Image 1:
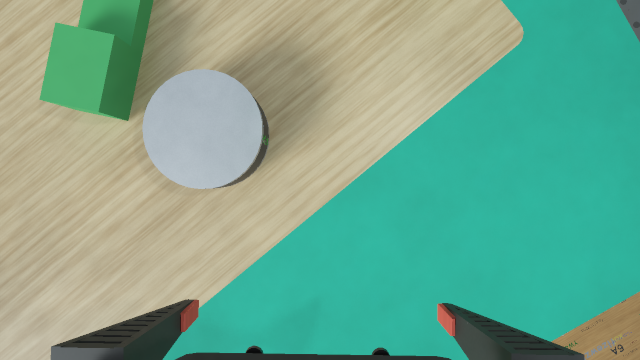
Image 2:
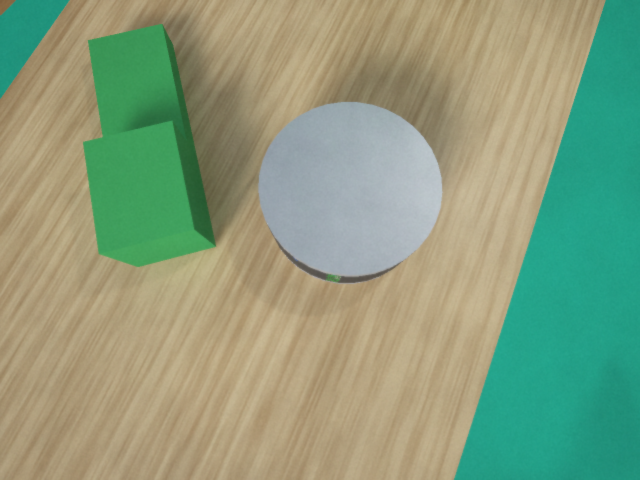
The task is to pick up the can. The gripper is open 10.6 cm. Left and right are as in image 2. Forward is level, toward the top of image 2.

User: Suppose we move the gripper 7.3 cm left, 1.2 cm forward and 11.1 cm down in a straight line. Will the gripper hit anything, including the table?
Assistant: No.
